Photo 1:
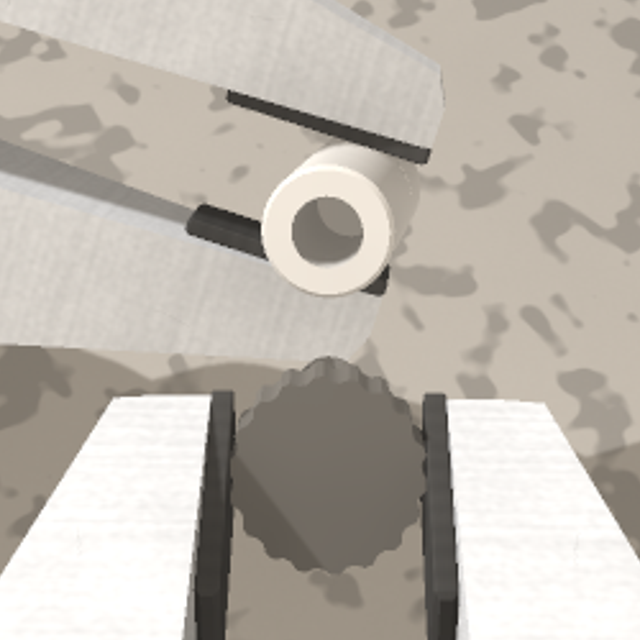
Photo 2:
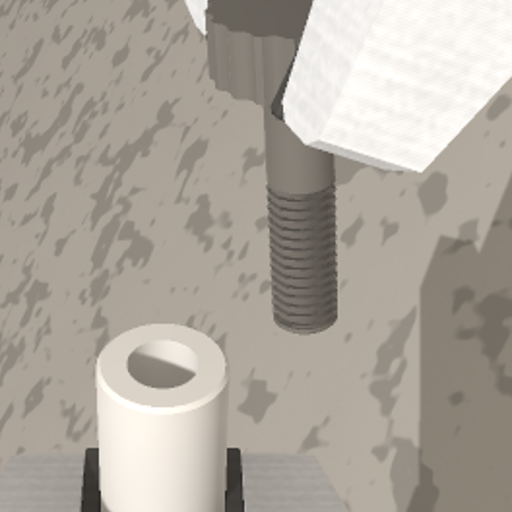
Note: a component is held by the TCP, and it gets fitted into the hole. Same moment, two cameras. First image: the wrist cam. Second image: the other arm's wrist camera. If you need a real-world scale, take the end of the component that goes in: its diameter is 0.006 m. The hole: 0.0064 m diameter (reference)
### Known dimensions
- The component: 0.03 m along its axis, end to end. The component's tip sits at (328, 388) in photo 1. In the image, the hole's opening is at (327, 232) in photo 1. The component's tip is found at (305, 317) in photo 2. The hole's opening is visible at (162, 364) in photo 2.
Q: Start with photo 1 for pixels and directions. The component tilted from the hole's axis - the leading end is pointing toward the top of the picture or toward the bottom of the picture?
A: Down
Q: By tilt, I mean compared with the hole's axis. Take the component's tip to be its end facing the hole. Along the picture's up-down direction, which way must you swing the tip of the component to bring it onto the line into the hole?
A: Upward
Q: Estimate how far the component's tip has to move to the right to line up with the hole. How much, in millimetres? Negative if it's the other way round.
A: -0.4
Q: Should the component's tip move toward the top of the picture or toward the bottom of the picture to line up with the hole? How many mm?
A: 13.5 mm up
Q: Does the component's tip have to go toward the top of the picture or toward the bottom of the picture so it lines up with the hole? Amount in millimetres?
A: 13.5 mm up
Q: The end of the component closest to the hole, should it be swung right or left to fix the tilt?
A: It should be swung right.
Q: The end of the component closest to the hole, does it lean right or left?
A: It leans left.
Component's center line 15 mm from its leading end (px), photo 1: (328, 428)
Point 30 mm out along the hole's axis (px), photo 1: (272, 300)
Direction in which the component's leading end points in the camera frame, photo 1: [0.01, -0.06, 1.00]
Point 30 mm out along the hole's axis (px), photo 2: (162, 66)
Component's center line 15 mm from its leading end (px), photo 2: (300, 169)
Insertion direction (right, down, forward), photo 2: [0.00, 0.81, 0.59]
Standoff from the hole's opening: 1.7 mm
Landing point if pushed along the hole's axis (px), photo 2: (304, 331)
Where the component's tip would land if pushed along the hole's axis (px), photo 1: (331, 383)
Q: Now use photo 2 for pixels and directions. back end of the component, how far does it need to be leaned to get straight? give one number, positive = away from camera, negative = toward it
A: -6°
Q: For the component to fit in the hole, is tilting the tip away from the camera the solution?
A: Yes
